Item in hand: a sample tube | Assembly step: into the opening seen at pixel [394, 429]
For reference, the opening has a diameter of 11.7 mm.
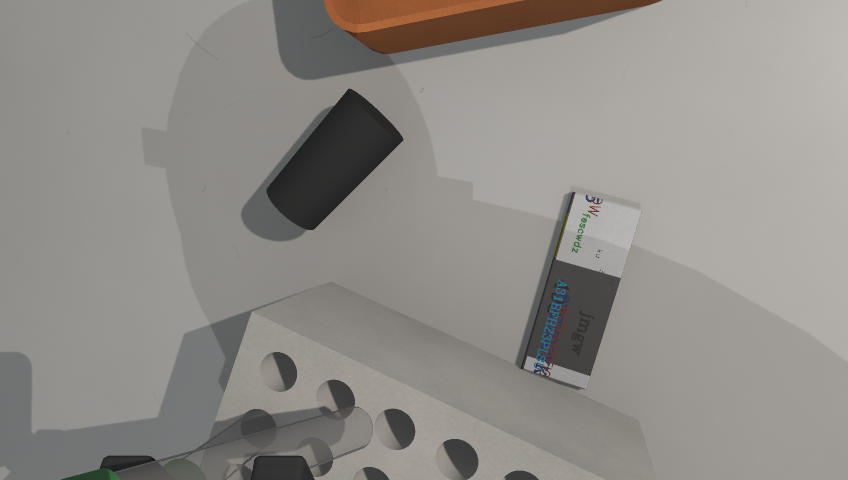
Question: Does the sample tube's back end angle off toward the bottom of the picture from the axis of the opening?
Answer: no
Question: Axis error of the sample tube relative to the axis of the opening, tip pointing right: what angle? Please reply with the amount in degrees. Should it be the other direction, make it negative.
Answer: 18
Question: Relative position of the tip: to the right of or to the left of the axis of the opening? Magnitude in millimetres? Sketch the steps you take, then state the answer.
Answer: Tip at (358, 427), opening at (394, 429)
Gap along the axis ≈ 9.8 mm
Pushed straight in, it lands at (370, 413)
Its miss has a component of 24.4 px left
Scale that way ≈ 3.49 px/mm
Offset = 24.4 / 3.49 = 7.0 mm
So: 7.0 mm left
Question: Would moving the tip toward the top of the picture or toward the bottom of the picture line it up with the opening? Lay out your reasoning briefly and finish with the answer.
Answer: Tip at (358, 427), opening at (394, 429)
Gap along the axis ≈ 9.8 mm
Pushed straight in, it lands at (370, 413)
Its miss has a component of 13.8 px toward the top of the picture
Scale that way ≈ 3.54 px/mm
Offset = 13.8 / 3.54 = 3.9 mm
So: down
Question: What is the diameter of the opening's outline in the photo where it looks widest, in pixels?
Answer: 43
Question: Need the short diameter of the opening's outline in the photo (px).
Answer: 39
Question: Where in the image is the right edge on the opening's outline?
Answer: (415, 431)
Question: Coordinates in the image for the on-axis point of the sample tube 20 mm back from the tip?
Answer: (304, 444)
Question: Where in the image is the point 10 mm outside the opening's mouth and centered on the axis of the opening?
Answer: (383, 444)
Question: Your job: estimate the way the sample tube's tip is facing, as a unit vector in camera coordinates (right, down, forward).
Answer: [0.53, 0.07, 0.85]
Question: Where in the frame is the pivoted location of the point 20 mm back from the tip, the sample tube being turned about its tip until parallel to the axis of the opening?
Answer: (327, 461)
